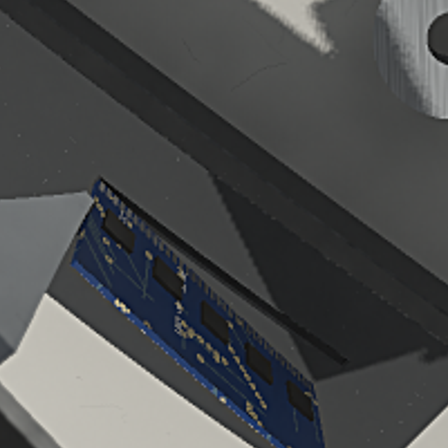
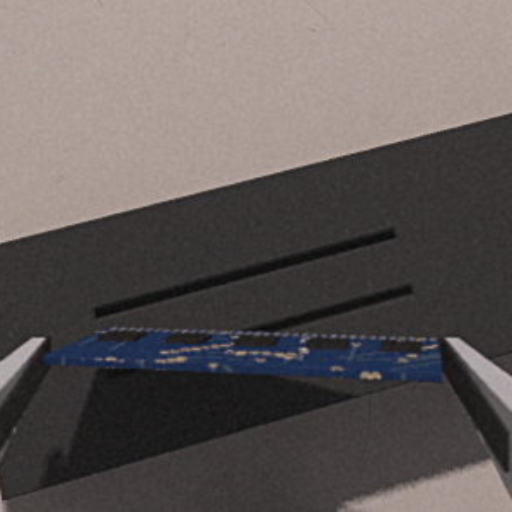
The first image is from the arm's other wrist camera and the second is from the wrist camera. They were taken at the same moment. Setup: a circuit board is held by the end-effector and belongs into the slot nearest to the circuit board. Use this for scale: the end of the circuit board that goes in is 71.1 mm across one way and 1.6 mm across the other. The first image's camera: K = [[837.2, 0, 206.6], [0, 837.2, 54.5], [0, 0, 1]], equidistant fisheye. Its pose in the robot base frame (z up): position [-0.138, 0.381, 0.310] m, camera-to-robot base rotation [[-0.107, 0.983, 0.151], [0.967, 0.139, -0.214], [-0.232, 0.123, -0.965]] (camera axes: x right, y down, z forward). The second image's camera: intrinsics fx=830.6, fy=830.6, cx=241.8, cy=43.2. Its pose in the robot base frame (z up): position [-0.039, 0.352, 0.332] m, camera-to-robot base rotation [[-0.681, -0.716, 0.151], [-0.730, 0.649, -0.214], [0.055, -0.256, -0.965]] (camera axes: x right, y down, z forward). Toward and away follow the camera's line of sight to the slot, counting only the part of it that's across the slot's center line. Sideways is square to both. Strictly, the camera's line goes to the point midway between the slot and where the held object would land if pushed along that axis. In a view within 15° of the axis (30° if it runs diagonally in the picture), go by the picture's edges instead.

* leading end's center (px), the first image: (210,292)
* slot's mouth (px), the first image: (221,275)
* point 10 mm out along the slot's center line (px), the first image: (211,291)
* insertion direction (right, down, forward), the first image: [0.23, -0.12, 0.96]
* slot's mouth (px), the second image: (262,331)
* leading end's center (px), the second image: (266,336)
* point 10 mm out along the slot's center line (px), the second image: (266,335)
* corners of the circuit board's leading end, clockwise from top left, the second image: (115,326), (430,337), (431,346), (114,334)
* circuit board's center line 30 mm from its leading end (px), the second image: (236,364)
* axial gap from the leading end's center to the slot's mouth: 10.7 mm
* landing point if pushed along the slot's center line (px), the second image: (262,332)
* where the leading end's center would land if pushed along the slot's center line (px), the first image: (221,274)

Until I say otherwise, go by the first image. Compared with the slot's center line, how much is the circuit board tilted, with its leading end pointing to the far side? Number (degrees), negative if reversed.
-1.2

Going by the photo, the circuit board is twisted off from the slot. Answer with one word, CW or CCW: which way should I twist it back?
CCW

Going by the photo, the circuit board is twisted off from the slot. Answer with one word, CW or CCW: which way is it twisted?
CW

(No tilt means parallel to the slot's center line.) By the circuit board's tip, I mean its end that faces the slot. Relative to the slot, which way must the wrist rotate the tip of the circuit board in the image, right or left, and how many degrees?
Right, 15.8 degrees

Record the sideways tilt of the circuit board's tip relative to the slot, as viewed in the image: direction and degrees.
Left, 15.8°

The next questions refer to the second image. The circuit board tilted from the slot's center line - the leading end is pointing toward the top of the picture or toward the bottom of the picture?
up

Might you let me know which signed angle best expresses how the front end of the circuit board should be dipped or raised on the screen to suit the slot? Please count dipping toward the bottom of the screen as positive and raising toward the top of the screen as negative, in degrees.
+4.7°
